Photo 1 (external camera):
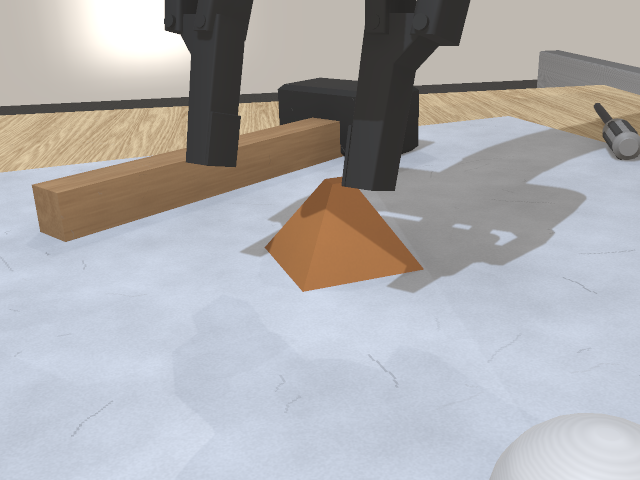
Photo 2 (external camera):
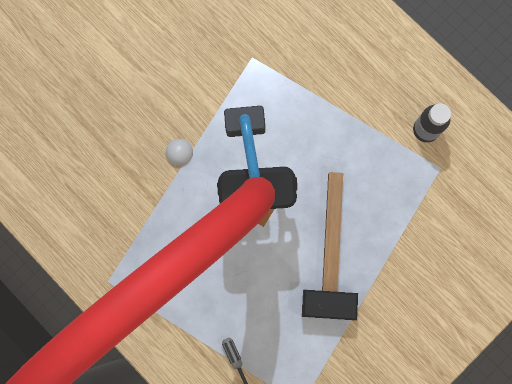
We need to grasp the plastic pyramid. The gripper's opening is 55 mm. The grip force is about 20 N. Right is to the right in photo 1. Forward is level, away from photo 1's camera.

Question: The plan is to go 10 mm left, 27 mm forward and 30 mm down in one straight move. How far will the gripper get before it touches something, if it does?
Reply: About 33 mm
